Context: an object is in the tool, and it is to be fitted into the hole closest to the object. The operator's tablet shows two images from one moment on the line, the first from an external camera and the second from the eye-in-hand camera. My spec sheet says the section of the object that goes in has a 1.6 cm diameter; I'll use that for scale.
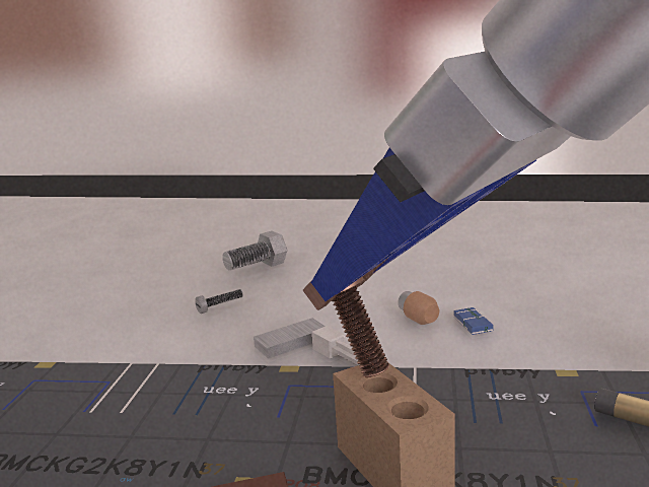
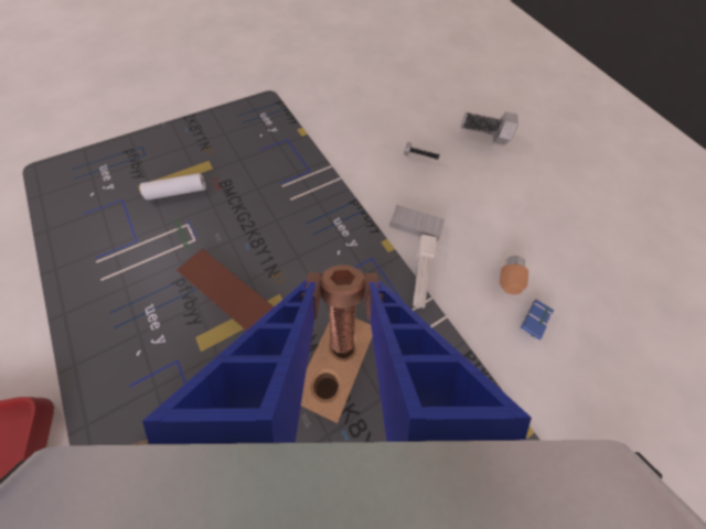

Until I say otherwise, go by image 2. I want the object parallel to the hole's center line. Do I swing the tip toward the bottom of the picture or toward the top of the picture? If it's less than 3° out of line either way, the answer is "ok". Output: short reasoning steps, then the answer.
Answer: Tip at [342, 343]
50 mm back along its center line: [342, 289]
If it were straight, that would be at [343, 323]
The difference has a component of 35.8 px toward the top of the picture
At about 1.75 px/mm, that's 35.8 / 1.75 = 20.5 mm
Its top leans asin(20.5 / 50) = 24° that way, so its tip points toward the bottom of the picture
So: Up

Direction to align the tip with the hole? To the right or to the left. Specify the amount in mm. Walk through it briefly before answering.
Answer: Tip at [342, 343], hole at [343, 345]
Gap along the axis ≈ 7.1 mm
Pushed straight in, it lands at [341, 345]
Its miss has a component of 1.5 px to the left
Scale that way ≈ 1.44 px/mm
Offset = 1.5 / 1.44 = 1.0 mm
So: 1.0 mm right
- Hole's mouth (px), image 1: [378, 382]
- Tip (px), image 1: [376, 371]
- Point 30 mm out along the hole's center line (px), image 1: [376, 331]
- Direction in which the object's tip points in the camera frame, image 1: [0.38, 0.92, 0.05]
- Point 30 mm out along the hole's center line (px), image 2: [344, 335]
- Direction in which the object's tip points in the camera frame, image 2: [-0.03, 0.78, 0.63]
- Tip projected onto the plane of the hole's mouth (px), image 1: [376, 383]
